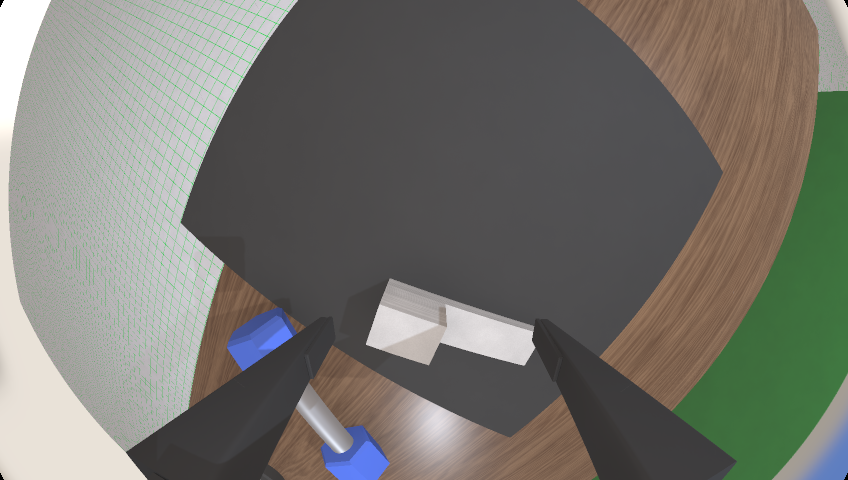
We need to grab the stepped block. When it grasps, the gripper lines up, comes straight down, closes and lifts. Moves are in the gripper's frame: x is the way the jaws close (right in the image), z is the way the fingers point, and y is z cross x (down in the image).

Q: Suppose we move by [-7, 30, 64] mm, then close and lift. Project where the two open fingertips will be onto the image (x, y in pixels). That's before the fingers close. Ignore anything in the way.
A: [357, 318] and [491, 320]

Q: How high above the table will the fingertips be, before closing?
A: 21 mm

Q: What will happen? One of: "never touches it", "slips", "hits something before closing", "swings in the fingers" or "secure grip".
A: secure grip
